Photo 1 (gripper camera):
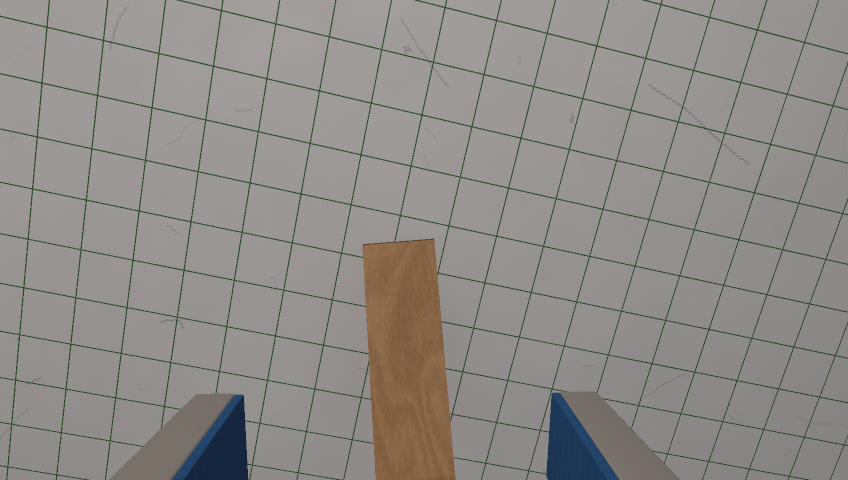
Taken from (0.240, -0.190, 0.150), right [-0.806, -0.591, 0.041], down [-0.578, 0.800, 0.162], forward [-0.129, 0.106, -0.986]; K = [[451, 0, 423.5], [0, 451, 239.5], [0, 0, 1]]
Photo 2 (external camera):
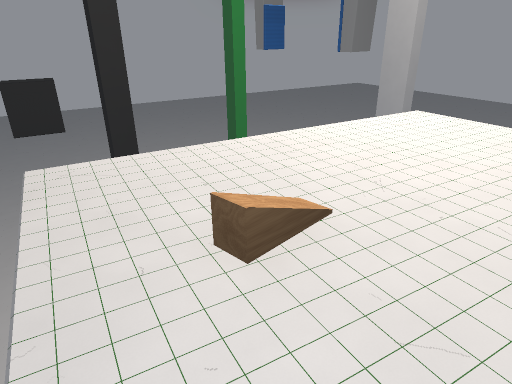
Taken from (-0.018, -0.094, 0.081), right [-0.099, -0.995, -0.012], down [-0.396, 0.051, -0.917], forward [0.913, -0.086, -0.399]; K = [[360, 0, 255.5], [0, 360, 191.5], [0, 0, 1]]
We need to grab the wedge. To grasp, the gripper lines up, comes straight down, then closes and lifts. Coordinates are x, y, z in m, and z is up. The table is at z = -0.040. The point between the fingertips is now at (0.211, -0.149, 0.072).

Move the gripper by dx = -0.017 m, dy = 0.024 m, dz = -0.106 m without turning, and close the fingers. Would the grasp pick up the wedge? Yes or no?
Yes
